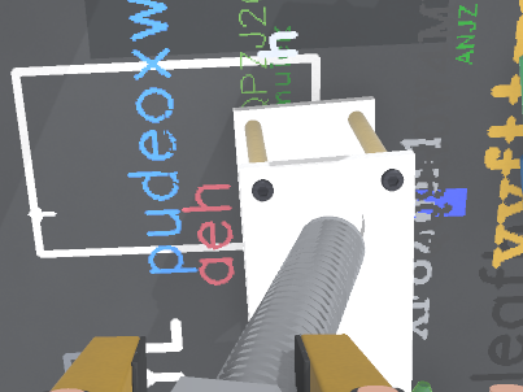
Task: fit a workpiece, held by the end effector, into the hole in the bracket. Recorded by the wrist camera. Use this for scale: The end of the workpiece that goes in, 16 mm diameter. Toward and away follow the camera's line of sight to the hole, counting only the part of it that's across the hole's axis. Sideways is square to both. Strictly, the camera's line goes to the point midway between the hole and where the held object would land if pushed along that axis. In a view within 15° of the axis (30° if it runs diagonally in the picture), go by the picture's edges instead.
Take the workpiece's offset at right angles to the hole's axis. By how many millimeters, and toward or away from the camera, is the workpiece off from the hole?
1.3 mm toward the camera.
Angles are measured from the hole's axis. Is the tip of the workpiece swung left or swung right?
It's swung right.
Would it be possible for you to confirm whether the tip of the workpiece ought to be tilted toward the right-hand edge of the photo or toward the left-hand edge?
It ought to be tilted toward the left-hand edge.
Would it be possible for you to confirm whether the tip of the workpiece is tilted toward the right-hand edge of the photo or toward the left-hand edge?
It is tilted toward the right-hand edge.
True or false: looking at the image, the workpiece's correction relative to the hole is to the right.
True
